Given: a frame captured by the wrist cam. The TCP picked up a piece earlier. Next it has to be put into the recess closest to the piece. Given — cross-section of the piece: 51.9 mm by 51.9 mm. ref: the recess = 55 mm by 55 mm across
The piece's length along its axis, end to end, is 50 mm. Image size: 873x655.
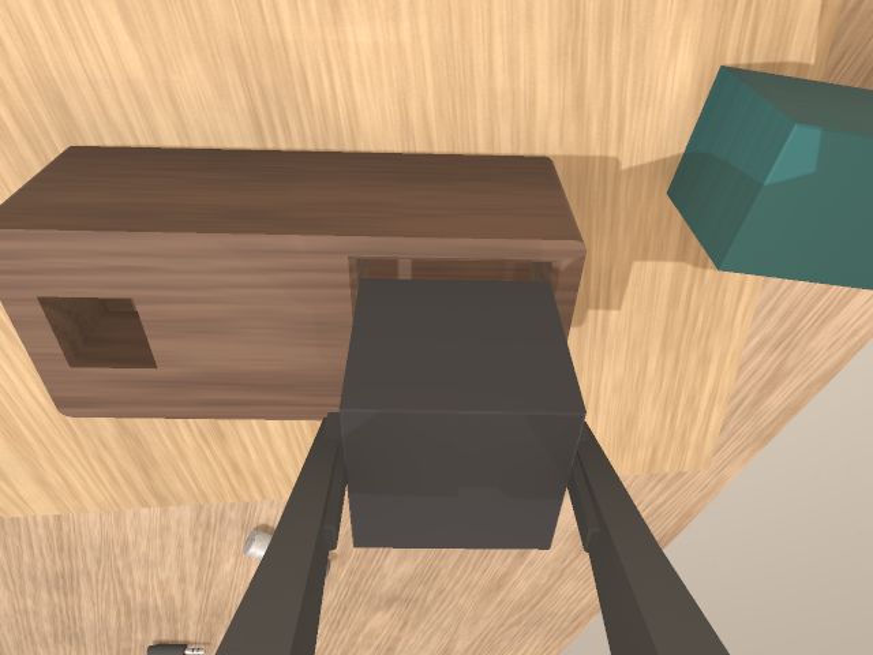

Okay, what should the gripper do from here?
It's lined up and straight, so slide it straight in.
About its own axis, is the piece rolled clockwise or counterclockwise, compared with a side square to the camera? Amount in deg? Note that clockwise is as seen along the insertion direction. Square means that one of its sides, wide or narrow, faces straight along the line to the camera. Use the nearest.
Clockwise, 4°
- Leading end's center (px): (451, 351)
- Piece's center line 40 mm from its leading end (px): (455, 456)
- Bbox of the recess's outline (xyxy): [355, 262, 553, 404]
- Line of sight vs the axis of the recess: 40°
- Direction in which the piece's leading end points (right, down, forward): [-0.01, -0.62, 0.78]
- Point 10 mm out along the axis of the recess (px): (451, 362)
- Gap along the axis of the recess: 5 mm
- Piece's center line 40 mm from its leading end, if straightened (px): (455, 456)
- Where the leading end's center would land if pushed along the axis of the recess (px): (450, 340)
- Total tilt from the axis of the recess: 0°
